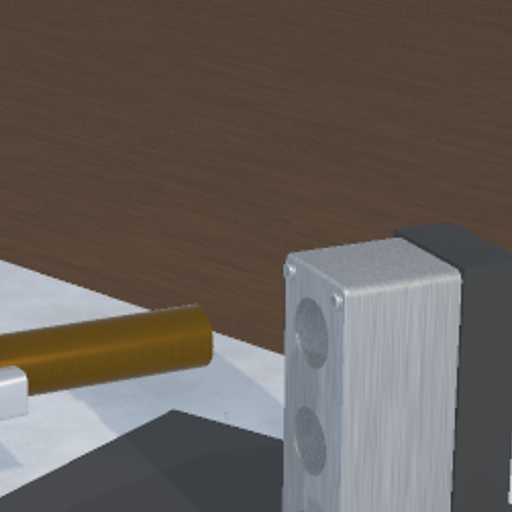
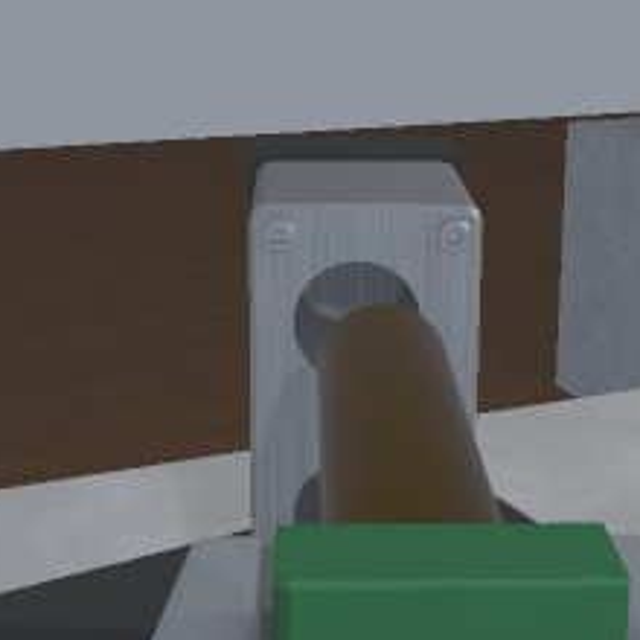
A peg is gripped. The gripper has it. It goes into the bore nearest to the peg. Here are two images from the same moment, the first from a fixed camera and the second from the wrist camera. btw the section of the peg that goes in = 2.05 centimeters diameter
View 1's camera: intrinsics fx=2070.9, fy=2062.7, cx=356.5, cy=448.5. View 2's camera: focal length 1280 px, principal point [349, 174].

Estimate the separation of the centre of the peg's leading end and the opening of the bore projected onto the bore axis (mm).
42
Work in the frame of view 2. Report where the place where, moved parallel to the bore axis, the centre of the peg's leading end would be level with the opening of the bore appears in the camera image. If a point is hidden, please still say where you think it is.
[369, 290]
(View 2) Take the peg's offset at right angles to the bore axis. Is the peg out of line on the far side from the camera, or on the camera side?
On the camera side, 6 mm.
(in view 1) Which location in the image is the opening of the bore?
[311, 333]
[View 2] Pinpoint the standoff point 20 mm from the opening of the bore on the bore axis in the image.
[362, 358]
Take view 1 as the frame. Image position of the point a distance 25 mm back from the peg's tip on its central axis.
[128, 347]
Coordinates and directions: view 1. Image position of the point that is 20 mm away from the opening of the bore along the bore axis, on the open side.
[257, 342]
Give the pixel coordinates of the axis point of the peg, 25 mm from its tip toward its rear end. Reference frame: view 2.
[393, 429]
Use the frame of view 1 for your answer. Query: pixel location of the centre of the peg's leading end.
[200, 335]
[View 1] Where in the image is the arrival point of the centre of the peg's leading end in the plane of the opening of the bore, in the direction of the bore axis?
[315, 317]
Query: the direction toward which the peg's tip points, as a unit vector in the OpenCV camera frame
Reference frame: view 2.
[-0.03, -0.20, 0.98]
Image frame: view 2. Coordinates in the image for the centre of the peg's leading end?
[382, 366]
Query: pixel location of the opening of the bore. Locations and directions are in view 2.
[357, 323]
